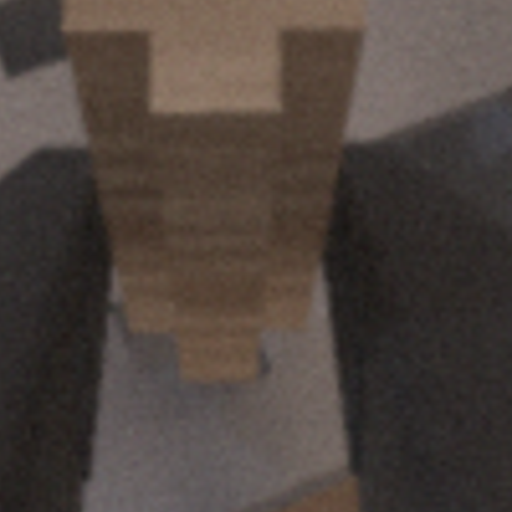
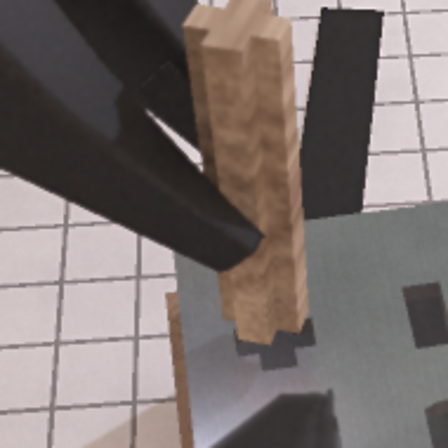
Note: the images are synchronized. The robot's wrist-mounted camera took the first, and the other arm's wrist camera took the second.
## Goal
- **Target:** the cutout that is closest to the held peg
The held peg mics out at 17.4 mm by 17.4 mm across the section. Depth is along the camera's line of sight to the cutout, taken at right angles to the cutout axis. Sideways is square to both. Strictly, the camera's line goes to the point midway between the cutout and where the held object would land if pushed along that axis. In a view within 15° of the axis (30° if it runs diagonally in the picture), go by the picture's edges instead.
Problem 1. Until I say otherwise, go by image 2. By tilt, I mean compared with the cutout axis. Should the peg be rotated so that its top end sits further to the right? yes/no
no
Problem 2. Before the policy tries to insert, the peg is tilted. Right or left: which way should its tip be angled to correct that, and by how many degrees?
Right, 2.8 degrees
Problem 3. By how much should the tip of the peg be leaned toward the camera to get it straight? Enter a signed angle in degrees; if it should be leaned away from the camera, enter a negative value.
-8.1°
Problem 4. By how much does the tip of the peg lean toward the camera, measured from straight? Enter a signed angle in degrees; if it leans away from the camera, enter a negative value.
8.1°
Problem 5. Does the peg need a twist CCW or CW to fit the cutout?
It needs a 23.6° twist CCW.
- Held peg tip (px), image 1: [218, 296]
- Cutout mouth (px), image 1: [202, 307]
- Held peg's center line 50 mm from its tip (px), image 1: [215, 104]
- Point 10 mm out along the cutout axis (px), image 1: [216, 280]
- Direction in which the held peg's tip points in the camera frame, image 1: [0.01, 0.29, 0.96]
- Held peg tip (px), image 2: [266, 315]
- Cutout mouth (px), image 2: [274, 337]
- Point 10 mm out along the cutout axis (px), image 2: [270, 309]
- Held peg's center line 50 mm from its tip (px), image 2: [247, 120]
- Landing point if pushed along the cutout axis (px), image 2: [269, 337]
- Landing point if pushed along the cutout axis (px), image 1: [206, 317]
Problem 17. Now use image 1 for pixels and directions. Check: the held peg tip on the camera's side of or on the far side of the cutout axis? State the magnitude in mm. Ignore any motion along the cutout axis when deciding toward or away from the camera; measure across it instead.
Camera's side, 0.8 mm
